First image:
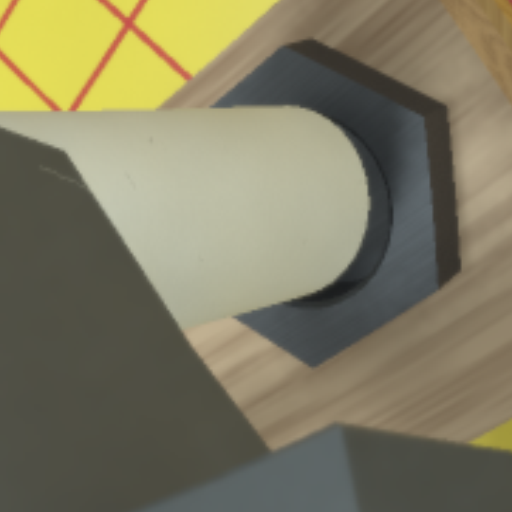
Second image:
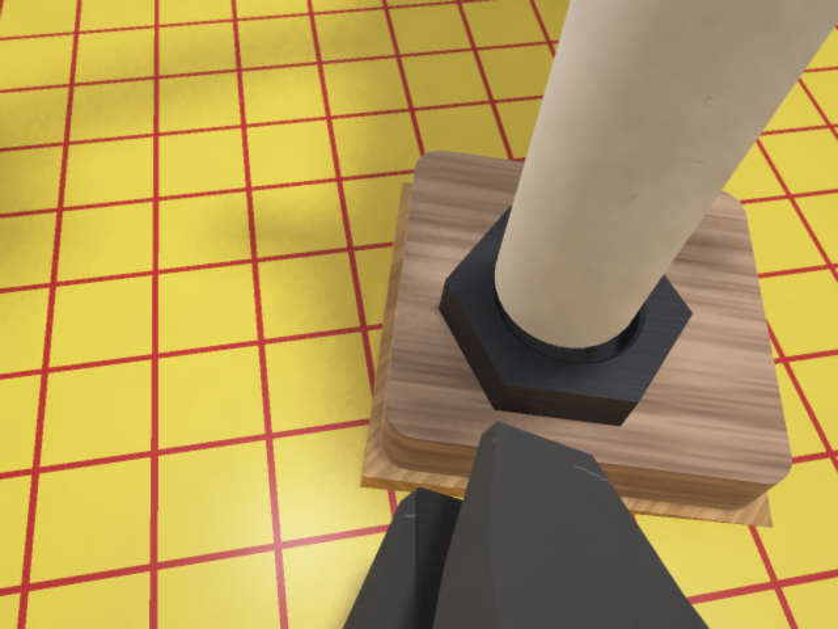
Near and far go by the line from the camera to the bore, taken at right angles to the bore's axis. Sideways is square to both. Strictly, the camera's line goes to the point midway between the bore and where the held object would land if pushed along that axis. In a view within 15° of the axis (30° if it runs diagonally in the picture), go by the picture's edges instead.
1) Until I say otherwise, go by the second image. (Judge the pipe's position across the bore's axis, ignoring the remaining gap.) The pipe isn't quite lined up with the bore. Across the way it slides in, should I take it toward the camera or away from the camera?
away
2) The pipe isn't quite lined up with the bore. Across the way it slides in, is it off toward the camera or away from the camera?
toward
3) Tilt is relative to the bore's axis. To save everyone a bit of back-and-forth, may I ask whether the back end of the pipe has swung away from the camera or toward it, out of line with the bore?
Toward
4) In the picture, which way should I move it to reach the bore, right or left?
right
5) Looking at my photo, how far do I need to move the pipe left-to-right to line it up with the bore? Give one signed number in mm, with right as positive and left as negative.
+1.7 mm
